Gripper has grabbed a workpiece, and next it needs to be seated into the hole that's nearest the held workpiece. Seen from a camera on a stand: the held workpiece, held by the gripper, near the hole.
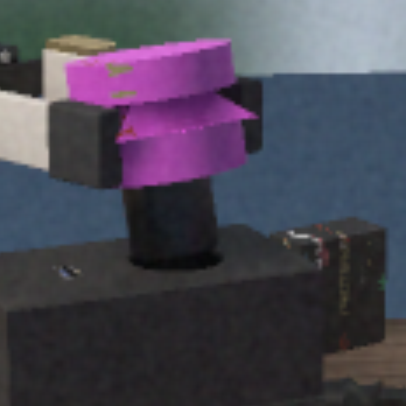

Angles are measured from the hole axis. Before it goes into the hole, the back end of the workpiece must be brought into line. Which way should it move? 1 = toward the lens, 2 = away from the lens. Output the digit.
1
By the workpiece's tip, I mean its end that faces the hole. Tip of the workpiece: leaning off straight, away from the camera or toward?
Toward
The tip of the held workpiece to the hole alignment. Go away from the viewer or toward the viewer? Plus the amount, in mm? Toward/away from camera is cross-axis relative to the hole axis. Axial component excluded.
Can't tell exactly from this view: somewhere between 7.0 mm toward and 11.0 mm away. I'd look again from closer, or from another side.
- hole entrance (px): (176, 258)
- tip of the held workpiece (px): (175, 250)
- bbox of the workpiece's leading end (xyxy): [133, 241, 217, 260]
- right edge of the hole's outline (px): (221, 257)
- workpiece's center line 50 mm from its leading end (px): (155, 109)
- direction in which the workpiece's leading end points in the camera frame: [0.14, 0.98, 0.12]
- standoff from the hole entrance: 2.7 mm
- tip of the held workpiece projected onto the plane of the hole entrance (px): (175, 257)
